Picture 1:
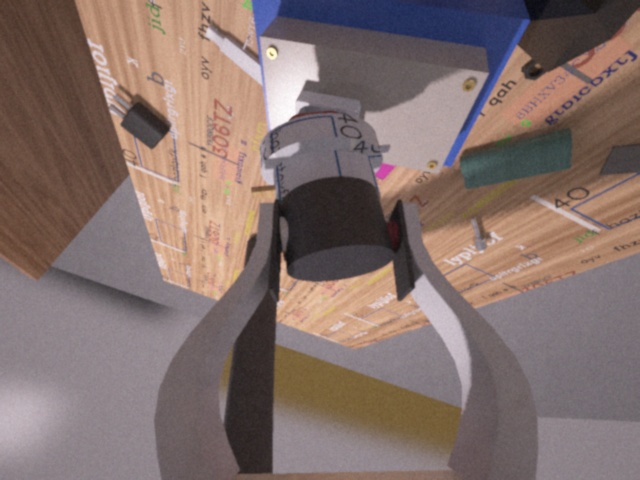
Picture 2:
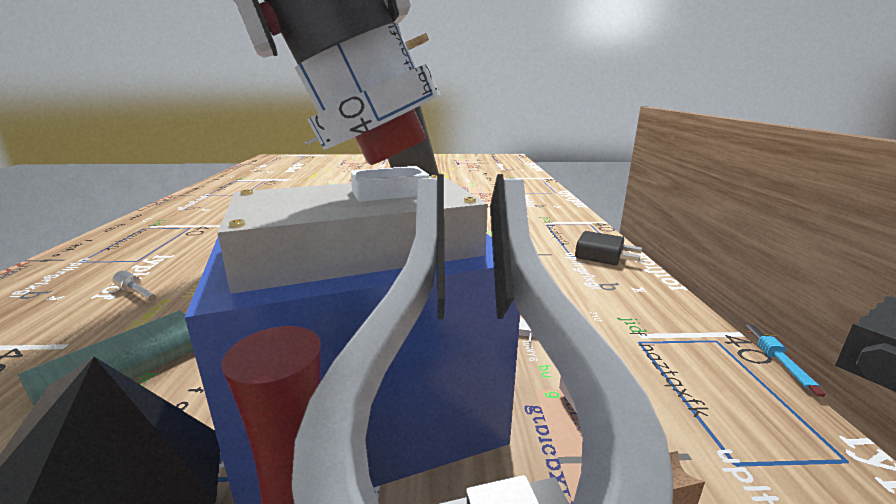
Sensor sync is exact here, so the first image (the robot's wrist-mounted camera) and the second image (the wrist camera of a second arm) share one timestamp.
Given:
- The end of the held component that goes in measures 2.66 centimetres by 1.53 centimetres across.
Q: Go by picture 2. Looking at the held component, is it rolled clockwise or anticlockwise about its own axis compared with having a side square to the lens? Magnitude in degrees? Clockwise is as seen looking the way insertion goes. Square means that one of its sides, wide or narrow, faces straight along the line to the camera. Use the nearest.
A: 10 degrees anticlockwise
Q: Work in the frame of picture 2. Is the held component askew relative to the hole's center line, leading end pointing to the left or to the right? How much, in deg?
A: 24 degrees right
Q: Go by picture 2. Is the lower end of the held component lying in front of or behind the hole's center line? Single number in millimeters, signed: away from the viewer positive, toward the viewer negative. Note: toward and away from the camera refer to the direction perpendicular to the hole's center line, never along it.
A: -4.8
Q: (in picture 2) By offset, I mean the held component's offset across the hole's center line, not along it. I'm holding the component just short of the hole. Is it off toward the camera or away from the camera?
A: It's off toward the camera.
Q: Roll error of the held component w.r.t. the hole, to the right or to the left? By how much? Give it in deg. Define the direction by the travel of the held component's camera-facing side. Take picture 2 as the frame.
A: 0 degrees
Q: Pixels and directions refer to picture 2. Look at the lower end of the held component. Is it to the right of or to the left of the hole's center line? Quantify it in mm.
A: 3.9 mm right
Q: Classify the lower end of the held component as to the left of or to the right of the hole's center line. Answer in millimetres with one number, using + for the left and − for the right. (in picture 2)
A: -3.9
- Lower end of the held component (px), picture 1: [314, 125]
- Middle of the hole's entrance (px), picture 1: [324, 124]
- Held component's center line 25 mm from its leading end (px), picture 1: [322, 167]
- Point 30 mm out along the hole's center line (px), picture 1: [309, 164]
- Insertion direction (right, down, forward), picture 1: [0.24, -0.81, 0.53]
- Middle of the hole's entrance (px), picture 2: [389, 172]
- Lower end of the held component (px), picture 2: [397, 151]
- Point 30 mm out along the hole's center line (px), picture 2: [385, 99]
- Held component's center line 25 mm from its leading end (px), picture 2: [369, 92]
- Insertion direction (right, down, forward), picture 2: [0.00, 0.93, 0.37]
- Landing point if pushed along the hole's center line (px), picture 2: [398, 174]
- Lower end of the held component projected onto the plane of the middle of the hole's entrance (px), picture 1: [320, 113]
